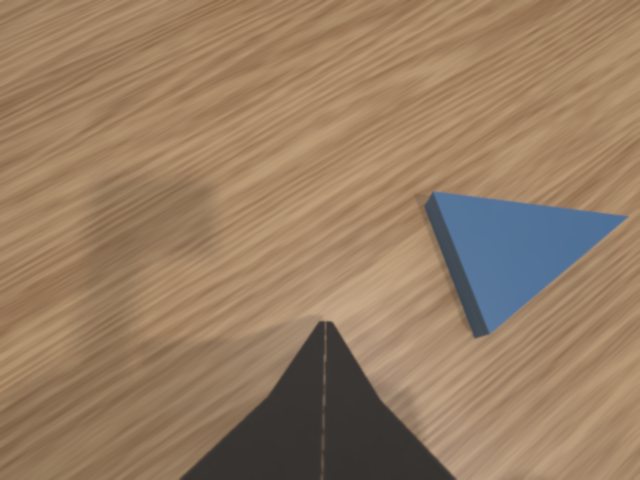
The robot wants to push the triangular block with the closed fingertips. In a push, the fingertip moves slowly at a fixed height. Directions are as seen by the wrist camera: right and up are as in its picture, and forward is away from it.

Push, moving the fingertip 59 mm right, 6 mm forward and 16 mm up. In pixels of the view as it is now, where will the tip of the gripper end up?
(497, 276)

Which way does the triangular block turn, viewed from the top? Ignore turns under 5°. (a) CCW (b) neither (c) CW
a

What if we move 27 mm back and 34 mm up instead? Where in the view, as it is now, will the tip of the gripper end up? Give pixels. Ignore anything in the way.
(327, 218)
